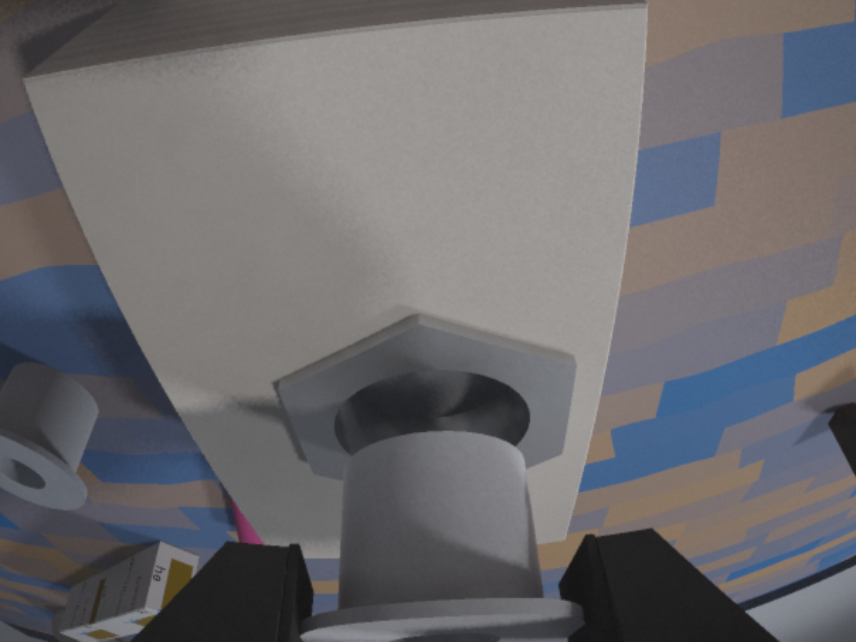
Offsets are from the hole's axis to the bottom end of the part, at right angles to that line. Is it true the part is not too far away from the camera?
No

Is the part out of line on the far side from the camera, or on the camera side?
On the far side from the camera, 0.7 mm.

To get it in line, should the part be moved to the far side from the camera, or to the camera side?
To the camera side, 0.7 mm.

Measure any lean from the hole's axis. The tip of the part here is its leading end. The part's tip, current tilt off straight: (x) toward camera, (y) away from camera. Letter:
x

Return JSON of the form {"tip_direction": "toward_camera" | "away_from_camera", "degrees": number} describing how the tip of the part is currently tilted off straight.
{"tip_direction": "toward_camera", "degrees": 3.8}

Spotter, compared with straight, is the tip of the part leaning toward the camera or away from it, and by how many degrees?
Toward the camera, 3.8°
